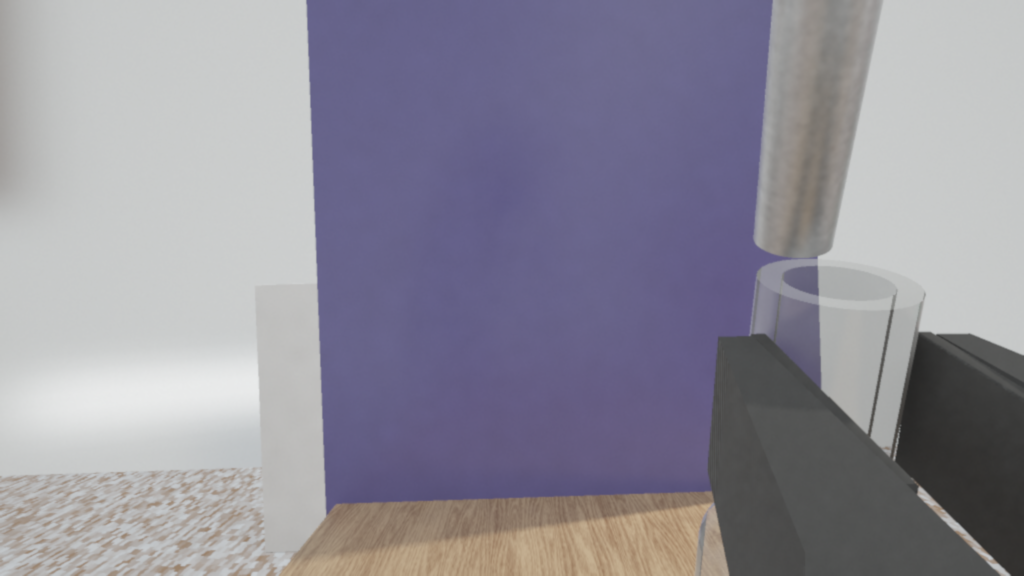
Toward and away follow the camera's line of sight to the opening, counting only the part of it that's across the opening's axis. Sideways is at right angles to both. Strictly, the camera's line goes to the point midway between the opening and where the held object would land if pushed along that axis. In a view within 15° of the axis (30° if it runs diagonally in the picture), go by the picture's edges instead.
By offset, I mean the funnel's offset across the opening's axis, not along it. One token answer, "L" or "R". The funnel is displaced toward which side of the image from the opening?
L

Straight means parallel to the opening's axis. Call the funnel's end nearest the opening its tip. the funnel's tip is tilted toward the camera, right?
no

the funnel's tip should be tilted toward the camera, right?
yes

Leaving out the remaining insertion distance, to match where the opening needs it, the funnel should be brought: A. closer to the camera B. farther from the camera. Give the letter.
A
